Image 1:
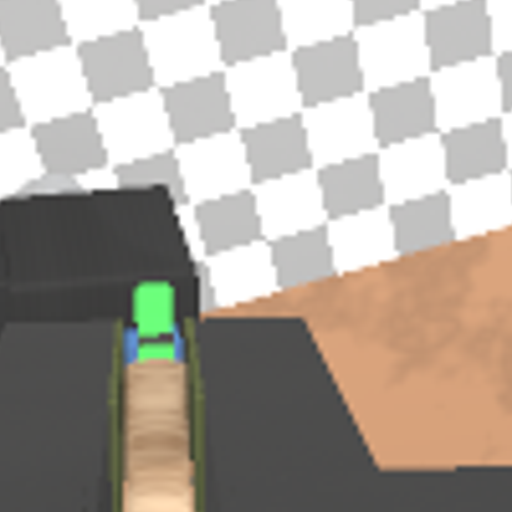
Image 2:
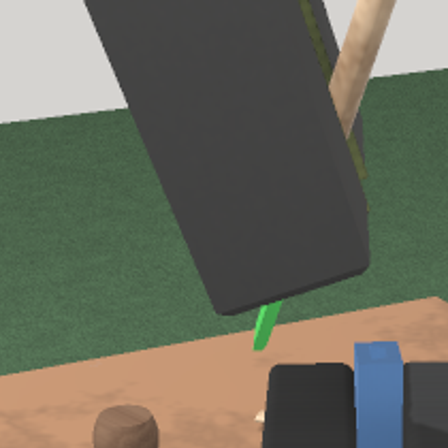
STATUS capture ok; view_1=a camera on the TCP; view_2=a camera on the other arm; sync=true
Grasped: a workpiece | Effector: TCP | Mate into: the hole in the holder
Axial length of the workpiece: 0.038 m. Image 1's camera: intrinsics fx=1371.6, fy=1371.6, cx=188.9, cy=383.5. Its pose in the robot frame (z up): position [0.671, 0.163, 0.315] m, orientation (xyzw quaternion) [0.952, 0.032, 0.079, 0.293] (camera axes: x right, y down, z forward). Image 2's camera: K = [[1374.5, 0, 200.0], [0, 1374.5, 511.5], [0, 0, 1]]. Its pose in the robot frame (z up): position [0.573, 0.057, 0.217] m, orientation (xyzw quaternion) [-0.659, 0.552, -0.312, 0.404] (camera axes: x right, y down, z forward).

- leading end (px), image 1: [153, 286]
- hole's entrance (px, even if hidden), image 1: [155, 359]
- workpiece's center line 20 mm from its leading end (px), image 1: [156, 415]
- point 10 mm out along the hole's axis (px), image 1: [171, 401]
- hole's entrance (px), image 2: [378, 352]
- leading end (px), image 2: [258, 344]
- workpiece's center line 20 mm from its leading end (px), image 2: [324, 152]
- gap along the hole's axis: 1.0 mm
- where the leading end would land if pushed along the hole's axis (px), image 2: [258, 354]
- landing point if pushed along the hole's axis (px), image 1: [152, 282]

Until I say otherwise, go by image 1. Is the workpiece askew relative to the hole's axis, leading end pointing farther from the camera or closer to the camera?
closer

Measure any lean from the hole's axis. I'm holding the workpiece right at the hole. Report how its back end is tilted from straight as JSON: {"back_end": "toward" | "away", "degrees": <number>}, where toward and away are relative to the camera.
{"back_end": "away", "degrees": 15}

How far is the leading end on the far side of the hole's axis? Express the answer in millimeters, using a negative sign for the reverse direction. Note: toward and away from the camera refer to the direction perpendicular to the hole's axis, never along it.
-11.0

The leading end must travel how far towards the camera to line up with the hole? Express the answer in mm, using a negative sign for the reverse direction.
-11.0

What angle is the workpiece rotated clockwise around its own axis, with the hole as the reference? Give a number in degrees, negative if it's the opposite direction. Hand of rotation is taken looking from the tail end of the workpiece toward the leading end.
0
